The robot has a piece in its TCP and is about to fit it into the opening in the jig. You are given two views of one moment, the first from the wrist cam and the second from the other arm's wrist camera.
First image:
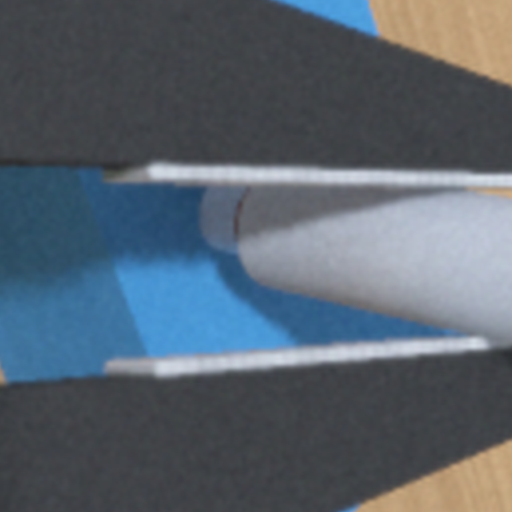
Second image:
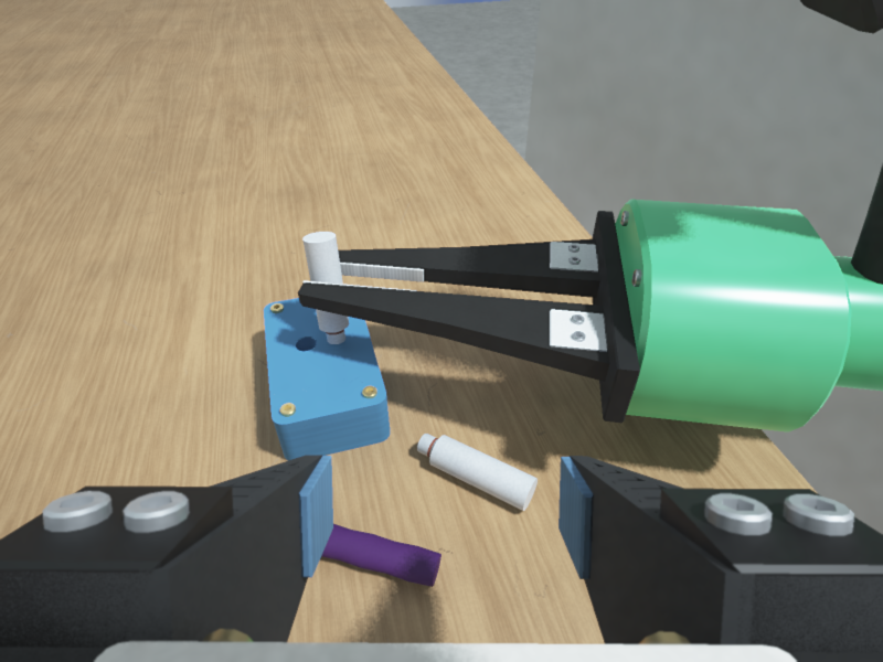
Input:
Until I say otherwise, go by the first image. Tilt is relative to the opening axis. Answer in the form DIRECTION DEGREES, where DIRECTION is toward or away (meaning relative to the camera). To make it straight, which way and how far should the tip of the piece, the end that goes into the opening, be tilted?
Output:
away 4
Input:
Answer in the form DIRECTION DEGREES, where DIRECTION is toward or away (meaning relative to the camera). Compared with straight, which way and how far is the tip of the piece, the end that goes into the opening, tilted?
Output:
toward 4
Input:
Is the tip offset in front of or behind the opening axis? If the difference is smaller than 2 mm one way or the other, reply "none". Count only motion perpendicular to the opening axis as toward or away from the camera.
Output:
In front
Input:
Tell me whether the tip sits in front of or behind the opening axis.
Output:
In front
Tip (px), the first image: [226, 210]
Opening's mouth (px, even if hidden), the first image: [311, 179]
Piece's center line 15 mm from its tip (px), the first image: [362, 239]
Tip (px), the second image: [336, 339]
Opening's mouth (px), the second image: [305, 343]
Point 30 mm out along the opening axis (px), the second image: [291, 279]
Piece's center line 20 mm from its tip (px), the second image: [328, 292]
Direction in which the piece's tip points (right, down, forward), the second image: [0.05, 0.87, 0.49]
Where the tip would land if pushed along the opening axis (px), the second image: [336, 341]
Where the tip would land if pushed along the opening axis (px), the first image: [219, 210]
